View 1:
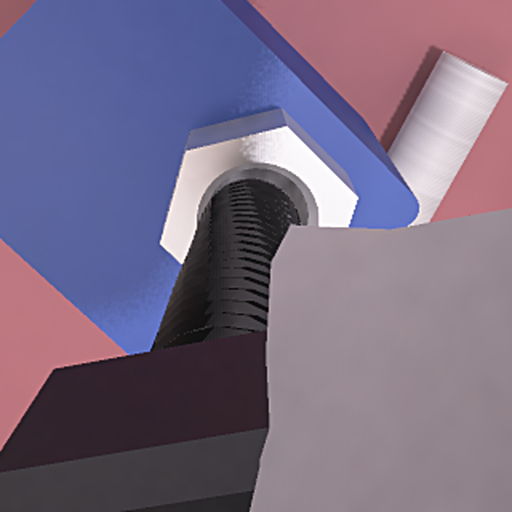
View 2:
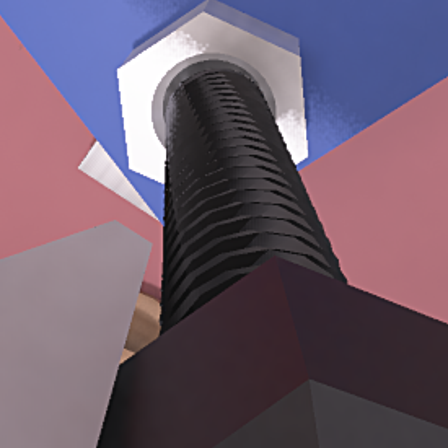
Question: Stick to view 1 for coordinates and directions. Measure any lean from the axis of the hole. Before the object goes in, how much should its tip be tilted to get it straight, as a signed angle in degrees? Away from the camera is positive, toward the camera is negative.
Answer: -9°
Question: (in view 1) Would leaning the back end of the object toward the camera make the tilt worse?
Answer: Yes
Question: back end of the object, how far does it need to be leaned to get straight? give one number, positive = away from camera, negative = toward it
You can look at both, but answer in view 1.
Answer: +9°
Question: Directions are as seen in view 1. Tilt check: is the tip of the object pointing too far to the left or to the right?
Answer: right
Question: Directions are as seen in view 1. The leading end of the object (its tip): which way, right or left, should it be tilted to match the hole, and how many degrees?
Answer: Left, 3°
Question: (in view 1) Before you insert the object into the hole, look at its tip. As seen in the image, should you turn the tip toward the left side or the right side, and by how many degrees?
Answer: The left side, 3 degrees
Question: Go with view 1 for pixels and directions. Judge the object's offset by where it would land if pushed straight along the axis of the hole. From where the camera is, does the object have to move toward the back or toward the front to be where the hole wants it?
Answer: back
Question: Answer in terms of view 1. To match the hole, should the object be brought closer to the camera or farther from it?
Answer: Farther
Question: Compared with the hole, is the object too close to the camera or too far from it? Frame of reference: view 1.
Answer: Too close
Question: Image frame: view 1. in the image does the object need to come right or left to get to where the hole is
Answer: right
